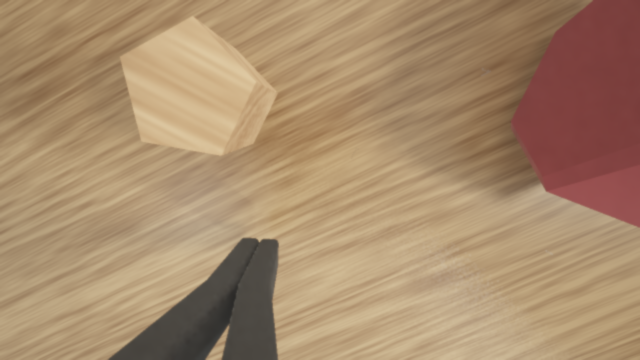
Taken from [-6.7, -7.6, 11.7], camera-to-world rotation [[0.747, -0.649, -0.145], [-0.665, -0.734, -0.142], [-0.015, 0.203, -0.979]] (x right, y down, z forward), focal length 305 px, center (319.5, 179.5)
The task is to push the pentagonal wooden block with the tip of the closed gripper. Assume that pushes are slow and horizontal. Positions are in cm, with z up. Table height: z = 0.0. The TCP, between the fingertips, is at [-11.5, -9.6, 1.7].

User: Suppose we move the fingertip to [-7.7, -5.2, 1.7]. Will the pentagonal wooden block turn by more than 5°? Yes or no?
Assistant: Yes
